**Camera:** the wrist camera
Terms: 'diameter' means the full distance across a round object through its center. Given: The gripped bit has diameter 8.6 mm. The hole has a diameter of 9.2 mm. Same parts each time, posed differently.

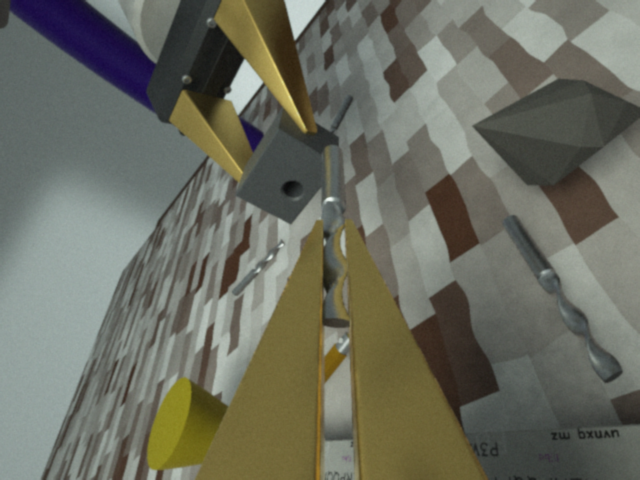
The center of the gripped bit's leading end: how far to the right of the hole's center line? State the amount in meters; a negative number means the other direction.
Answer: 0.0155

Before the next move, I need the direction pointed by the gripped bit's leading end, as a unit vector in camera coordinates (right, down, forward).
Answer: [0.01, -0.63, 0.77]

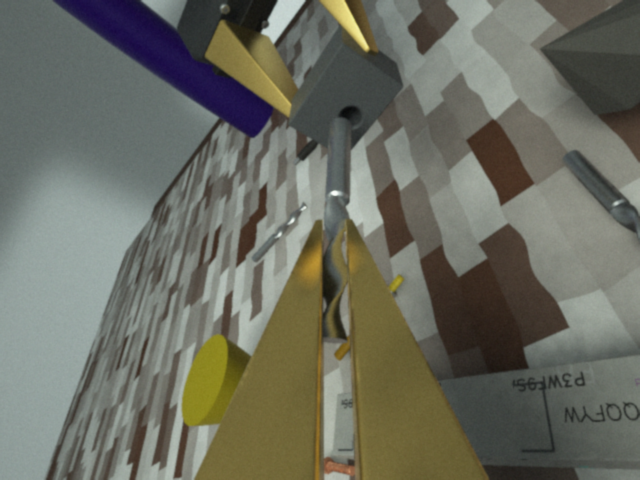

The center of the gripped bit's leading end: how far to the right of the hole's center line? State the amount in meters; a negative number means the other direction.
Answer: -0.0045

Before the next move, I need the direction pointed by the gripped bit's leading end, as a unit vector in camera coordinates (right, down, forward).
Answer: [0.06, -0.81, 0.59]

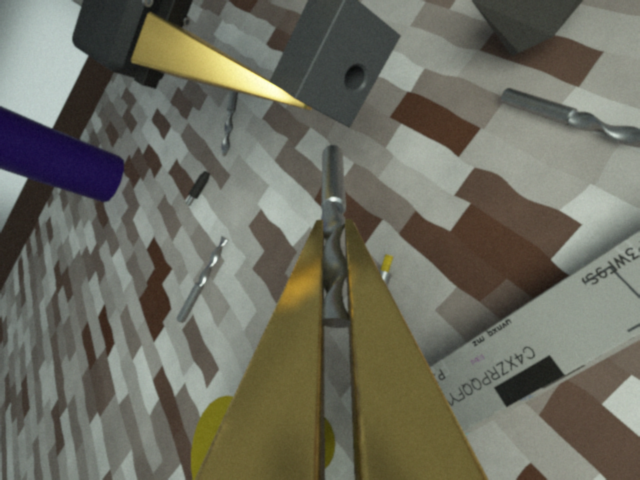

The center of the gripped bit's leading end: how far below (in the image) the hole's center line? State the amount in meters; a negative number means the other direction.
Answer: 0.0298

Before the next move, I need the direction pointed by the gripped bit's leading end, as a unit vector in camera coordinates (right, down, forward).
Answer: [0.01, -0.63, 0.77]

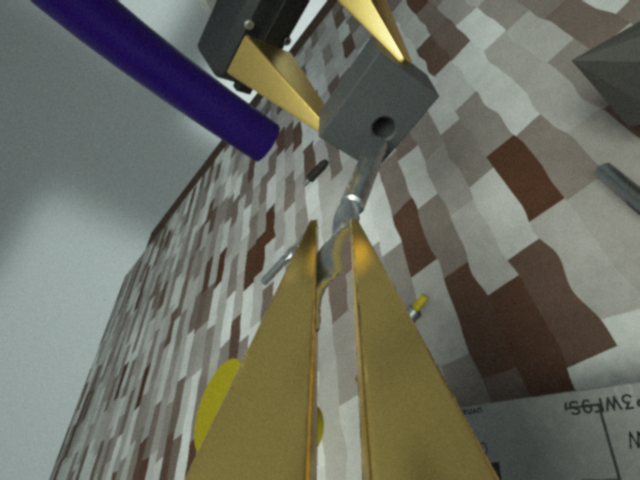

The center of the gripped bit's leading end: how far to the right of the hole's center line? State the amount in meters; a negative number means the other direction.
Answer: -0.0041

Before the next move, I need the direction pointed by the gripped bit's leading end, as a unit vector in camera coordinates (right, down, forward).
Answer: [0.31, -0.68, 0.67]

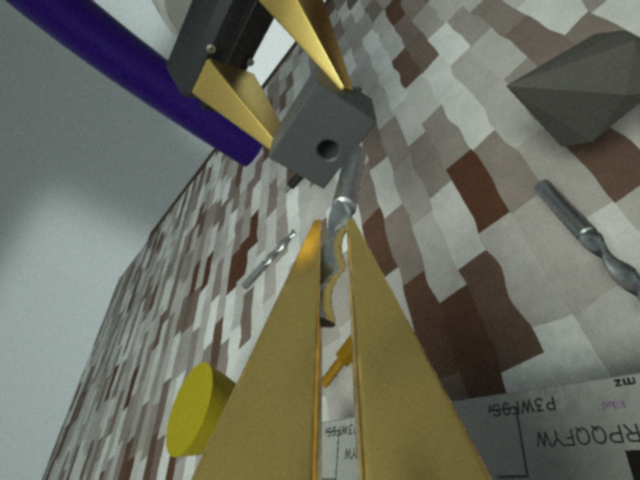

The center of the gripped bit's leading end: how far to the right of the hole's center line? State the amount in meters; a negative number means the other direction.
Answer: 0.0116

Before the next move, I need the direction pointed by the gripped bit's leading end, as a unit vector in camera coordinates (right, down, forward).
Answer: [0.17, -0.63, 0.76]

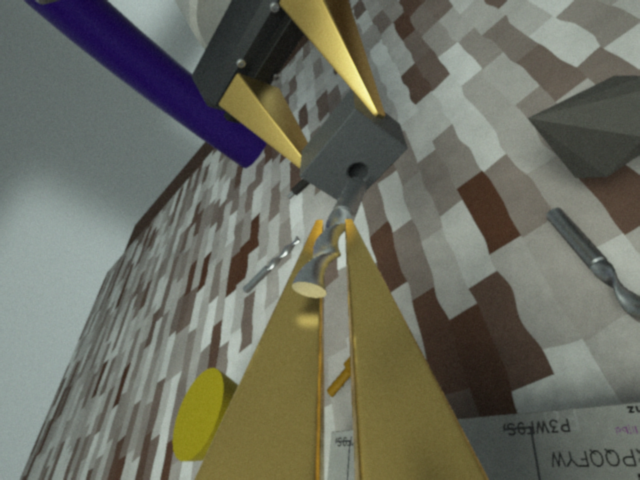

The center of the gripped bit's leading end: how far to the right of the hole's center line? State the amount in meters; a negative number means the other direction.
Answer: -0.0014

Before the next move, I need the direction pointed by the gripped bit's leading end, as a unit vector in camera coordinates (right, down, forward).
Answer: [0.21, -0.39, 0.90]

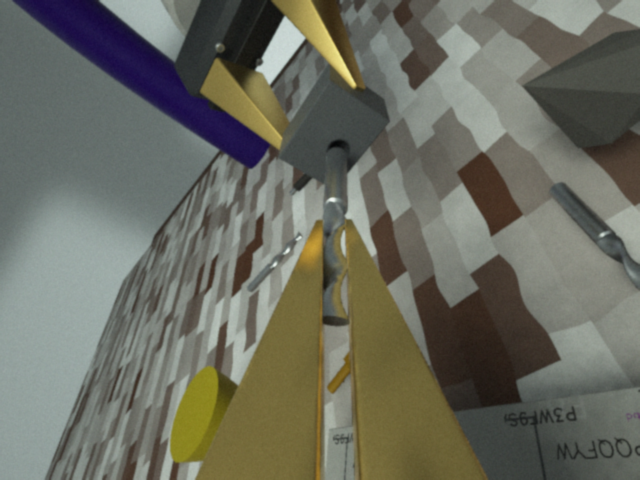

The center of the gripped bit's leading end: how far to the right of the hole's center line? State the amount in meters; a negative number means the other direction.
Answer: -0.0013

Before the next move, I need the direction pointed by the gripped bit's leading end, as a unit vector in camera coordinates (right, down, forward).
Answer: [0.04, -0.62, 0.79]

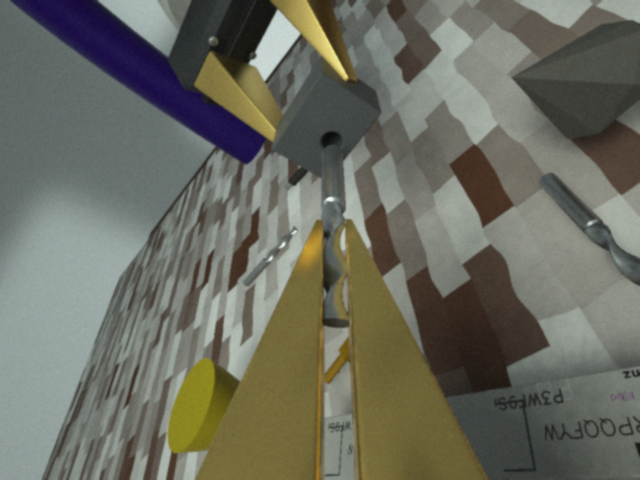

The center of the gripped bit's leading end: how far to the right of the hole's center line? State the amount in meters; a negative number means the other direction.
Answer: 0.0000

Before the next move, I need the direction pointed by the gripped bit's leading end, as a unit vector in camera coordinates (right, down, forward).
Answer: [0.01, -0.63, 0.77]
